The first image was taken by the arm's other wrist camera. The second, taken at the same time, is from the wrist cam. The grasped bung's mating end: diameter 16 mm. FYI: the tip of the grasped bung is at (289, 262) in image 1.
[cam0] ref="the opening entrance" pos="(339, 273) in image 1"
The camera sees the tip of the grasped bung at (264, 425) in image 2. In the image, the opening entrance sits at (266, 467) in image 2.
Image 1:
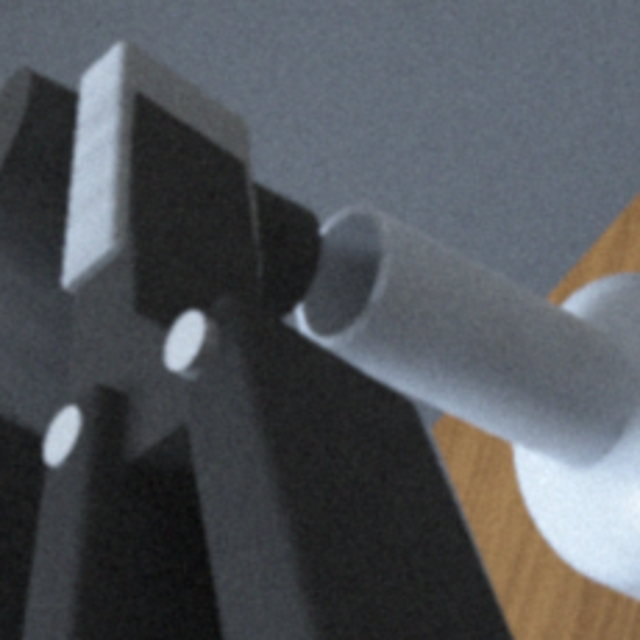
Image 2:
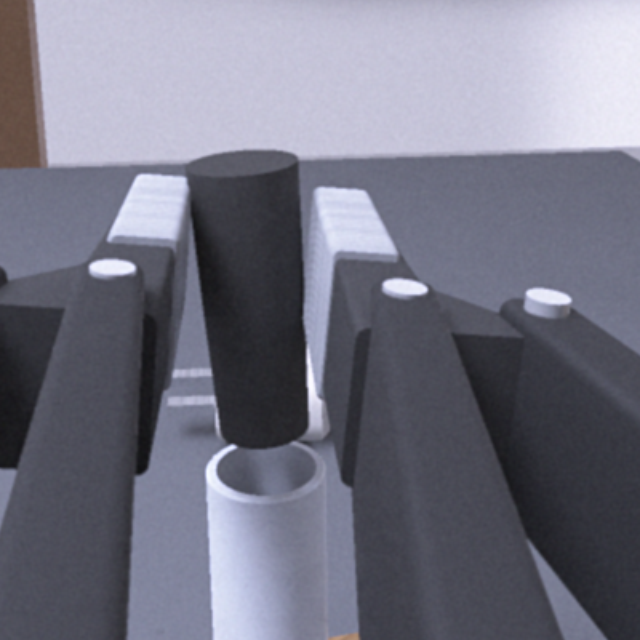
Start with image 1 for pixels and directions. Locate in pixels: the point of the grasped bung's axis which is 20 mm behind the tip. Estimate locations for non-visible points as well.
(159, 205)
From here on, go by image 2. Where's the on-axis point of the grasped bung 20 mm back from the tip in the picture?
(254, 309)
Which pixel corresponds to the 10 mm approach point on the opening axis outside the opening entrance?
(264, 411)
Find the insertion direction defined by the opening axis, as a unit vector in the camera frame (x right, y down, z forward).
[0.02, 0.97, 0.24]
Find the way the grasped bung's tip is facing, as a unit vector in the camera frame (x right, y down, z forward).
[0.07, 0.97, 0.24]
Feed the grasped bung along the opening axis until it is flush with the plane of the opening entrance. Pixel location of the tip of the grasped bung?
(265, 475)
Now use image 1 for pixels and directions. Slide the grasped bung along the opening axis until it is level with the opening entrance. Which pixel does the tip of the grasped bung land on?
(341, 289)
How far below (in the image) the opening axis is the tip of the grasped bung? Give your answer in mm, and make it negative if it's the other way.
+1.6
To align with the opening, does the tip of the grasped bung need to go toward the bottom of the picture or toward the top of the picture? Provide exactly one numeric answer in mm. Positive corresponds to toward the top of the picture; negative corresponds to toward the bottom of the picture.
+1.6
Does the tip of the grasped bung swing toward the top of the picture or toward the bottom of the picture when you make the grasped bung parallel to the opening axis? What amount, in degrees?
2° down
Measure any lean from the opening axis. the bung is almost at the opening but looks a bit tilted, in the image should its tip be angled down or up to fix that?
its tip should be angled down.
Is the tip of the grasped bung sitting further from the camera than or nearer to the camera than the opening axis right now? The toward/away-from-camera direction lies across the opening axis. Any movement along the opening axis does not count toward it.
nearer
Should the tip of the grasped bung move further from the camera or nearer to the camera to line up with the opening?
further
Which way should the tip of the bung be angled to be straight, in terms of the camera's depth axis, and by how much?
Away from the camera, 2°
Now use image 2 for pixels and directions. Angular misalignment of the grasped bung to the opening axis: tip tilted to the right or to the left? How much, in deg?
3° right
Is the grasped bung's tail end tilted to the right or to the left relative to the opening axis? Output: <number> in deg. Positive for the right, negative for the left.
-3
